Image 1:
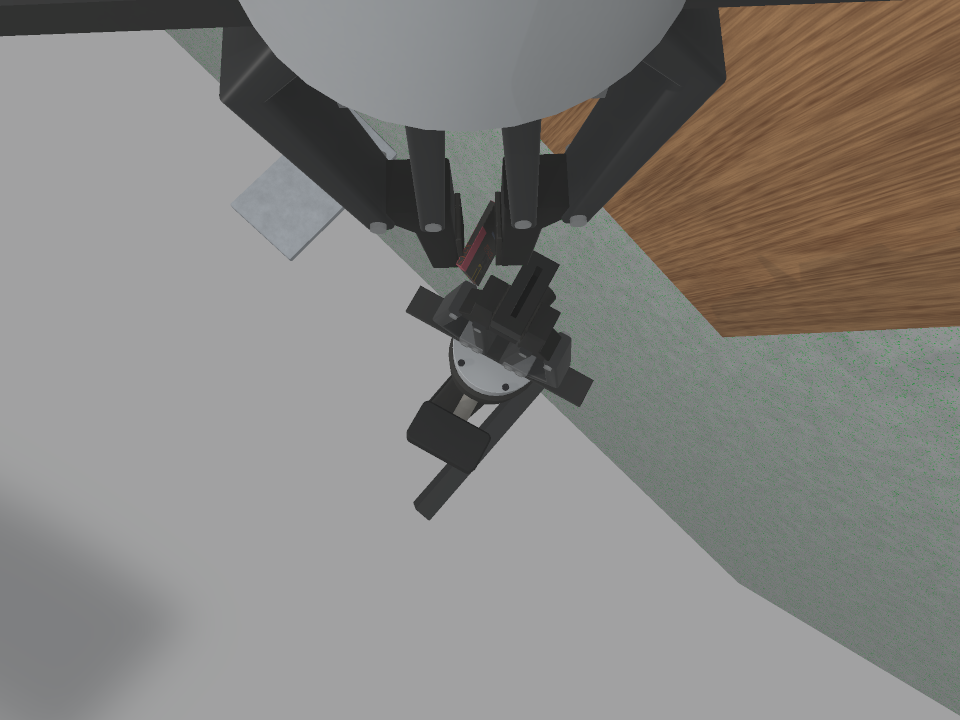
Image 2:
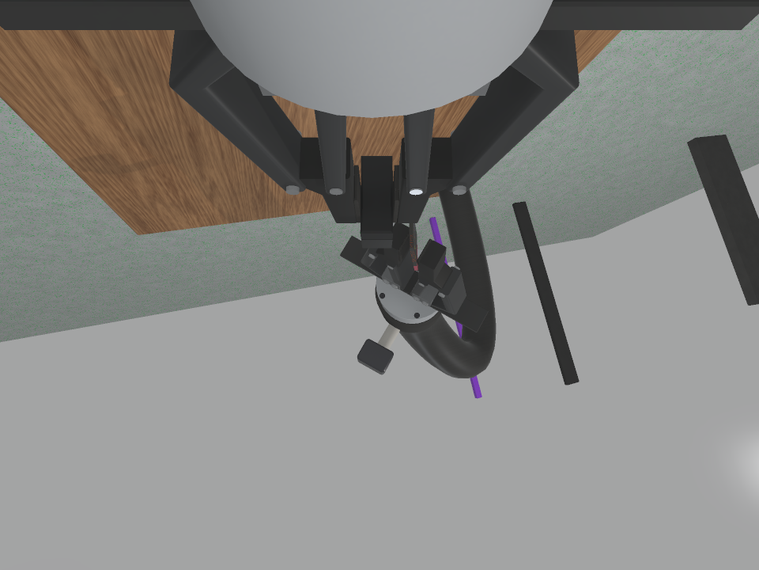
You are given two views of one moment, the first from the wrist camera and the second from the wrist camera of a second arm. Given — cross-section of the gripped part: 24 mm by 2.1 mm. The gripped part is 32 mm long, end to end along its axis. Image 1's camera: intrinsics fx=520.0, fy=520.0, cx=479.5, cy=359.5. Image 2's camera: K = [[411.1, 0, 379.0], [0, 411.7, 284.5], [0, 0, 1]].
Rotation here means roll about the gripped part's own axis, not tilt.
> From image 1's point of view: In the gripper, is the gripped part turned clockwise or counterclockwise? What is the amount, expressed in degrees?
Clockwise, 31°
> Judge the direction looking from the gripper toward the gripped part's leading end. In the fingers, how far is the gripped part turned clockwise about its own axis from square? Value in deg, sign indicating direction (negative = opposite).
31
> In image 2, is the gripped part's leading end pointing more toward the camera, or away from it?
Toward
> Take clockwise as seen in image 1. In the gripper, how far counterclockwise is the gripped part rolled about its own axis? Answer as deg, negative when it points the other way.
-31
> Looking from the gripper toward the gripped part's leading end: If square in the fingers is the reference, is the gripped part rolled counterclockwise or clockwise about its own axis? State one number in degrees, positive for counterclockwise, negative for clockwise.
-31
